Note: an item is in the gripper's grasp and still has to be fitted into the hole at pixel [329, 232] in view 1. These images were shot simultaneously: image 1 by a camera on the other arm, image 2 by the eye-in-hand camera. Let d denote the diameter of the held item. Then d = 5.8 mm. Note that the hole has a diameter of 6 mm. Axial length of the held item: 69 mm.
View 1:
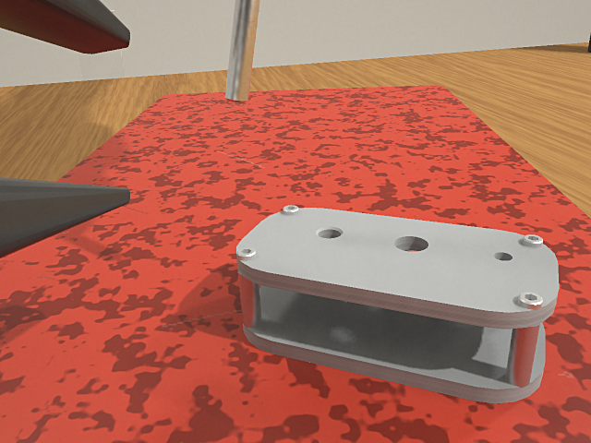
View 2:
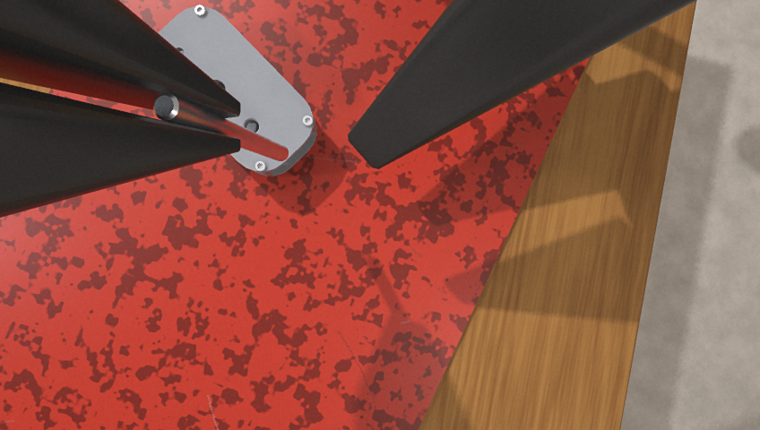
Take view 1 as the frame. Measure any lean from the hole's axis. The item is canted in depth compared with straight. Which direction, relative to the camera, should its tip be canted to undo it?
Away from the camera

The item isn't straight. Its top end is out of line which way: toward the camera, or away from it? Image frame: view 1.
away

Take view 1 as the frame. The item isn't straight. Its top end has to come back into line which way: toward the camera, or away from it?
toward

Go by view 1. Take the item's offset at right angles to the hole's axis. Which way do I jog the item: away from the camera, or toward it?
toward

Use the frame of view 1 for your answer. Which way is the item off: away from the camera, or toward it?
away

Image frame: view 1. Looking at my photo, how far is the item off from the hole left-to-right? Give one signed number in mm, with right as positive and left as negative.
-22.1 mm

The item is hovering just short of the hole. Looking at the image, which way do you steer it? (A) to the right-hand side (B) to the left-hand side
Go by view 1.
A

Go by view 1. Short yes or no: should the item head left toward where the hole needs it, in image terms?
No

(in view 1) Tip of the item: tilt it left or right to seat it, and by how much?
Right by 11°
